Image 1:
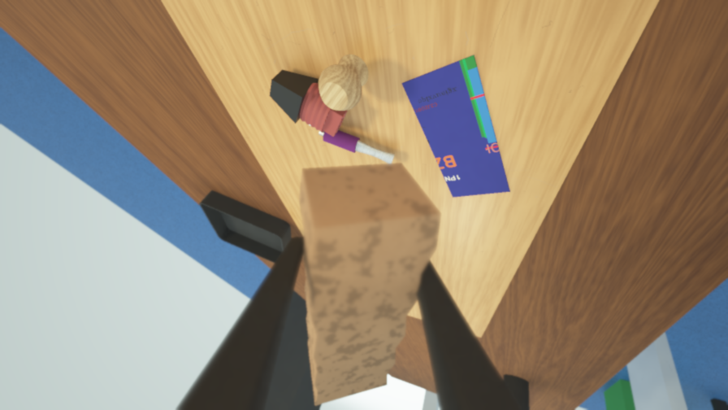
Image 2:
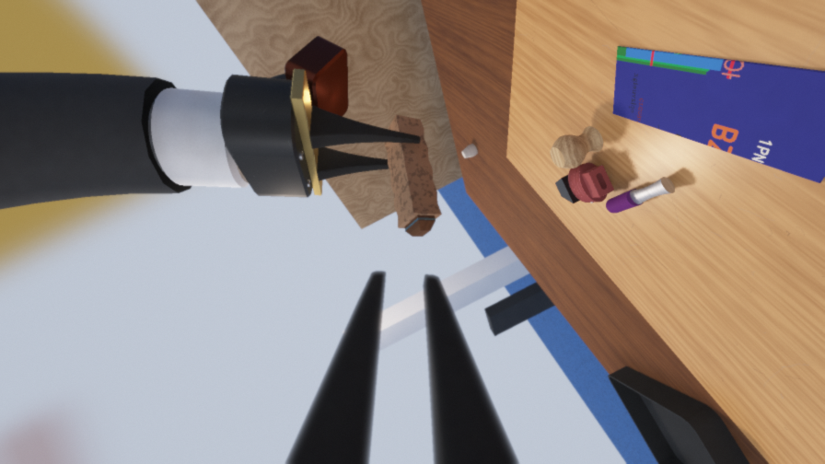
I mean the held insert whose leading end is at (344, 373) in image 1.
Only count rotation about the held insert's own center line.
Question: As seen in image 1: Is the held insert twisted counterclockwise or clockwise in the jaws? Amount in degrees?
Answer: 15° counterclockwise
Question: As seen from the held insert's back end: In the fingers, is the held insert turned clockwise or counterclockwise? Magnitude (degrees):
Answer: 15° counterclockwise
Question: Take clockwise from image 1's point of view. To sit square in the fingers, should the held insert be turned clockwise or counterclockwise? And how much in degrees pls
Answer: 15° clockwise
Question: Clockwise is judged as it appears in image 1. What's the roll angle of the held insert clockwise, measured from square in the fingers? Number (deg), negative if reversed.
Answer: -15
